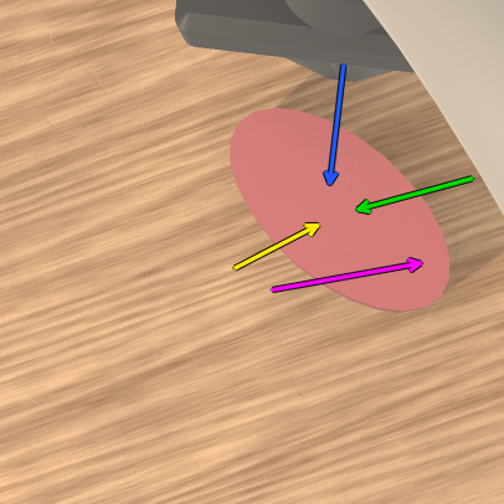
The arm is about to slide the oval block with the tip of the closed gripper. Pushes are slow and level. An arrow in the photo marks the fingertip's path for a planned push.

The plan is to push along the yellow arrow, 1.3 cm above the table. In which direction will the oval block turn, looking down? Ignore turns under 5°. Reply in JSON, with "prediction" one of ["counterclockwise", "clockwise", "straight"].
{"prediction": "straight"}
